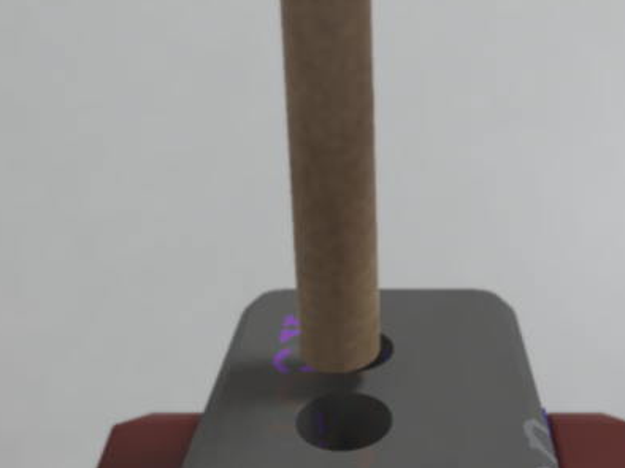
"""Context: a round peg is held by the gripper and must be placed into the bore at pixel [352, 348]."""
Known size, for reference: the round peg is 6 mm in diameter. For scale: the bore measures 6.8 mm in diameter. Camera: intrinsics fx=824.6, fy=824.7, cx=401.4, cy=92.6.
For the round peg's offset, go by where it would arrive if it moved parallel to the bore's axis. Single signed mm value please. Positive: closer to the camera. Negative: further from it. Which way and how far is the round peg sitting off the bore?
4.2
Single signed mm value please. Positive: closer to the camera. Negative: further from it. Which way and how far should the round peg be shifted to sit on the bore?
-4.2
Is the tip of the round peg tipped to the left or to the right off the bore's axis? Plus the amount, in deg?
Right, 1°
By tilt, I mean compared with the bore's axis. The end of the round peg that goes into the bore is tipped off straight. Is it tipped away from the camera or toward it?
away
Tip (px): (339,348)
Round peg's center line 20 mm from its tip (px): (329,93)
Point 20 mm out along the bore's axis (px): (348,108)
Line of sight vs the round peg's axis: 56°
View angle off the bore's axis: 60°
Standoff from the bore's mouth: 2.5 mm
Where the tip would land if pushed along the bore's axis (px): (340,378)
